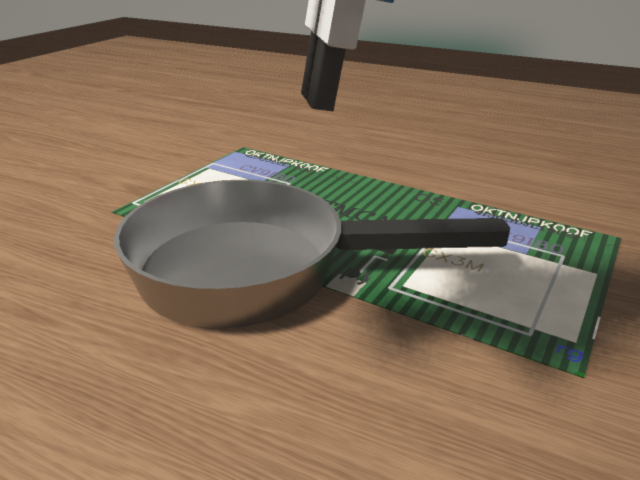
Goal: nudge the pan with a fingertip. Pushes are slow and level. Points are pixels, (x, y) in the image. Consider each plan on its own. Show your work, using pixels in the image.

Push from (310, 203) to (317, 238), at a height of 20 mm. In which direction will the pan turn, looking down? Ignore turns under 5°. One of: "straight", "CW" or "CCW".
Center of mass: (244, 254)
Looking along the push, its line passes 58 mm left of the center of mass.
Pushing on the left turns it clockwise.
Answer: CW

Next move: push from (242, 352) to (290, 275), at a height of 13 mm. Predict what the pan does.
Center of mass: (244, 254)
Looking along the push, its line passes 45 mm right of the center of mass.
Pushing on the right turns it counterclockwise.
Answer: It slides, and turns counterclockwise by about 25° (seen from above).

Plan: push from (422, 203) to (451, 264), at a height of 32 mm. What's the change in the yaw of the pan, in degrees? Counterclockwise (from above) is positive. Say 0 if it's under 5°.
Center of mass: (244, 254)
Looking along the push, its line passes 149 mm left of the center of mass.
Pushing on the left turns it clockwise.
Answer: -26
